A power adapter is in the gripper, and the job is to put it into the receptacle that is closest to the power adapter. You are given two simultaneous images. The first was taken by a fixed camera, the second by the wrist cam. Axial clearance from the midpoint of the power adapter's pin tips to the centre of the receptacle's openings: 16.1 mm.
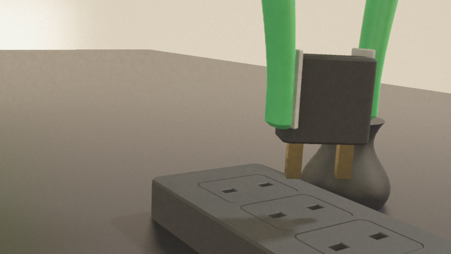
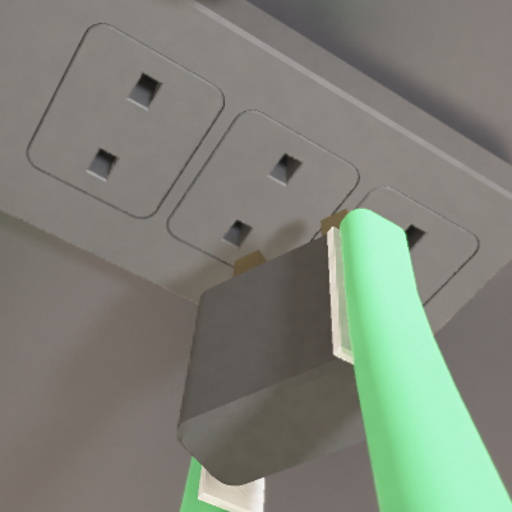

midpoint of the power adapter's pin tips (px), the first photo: (317, 178)
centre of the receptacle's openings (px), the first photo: (296, 210)
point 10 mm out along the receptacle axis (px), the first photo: (297, 189)
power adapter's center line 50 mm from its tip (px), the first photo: (327, 61)
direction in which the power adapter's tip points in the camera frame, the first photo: [-0.05, 0.98, 0.20]
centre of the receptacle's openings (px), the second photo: (260, 202)
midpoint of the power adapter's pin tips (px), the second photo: (293, 240)
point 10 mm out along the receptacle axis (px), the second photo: (258, 226)
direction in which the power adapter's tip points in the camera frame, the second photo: [0.01, -0.54, 0.84]
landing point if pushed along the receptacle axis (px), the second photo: (294, 201)
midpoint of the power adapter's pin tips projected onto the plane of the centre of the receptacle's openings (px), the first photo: (314, 213)
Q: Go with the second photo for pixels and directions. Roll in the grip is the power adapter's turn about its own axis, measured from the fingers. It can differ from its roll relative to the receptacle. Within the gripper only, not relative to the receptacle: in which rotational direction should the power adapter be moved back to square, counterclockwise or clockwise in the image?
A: Counterclockwise
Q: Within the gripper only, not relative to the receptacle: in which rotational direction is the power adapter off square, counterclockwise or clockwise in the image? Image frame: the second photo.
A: Clockwise
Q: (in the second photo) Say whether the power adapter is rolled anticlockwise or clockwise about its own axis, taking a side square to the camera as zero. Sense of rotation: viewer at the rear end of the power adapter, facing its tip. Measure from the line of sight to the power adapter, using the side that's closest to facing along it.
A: anticlockwise
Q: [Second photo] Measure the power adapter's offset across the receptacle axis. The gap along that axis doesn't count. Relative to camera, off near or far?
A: Near
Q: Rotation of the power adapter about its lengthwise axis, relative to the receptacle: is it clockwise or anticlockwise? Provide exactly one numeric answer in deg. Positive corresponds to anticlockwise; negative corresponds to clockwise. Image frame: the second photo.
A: -27
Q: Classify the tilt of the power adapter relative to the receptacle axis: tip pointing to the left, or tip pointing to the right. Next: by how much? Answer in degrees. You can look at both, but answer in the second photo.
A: 0 deg
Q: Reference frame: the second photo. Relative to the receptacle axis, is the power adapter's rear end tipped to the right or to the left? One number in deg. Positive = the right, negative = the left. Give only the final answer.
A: 0
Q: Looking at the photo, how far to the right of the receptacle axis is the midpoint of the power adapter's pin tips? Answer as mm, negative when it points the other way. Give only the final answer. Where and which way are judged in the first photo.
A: 7.9
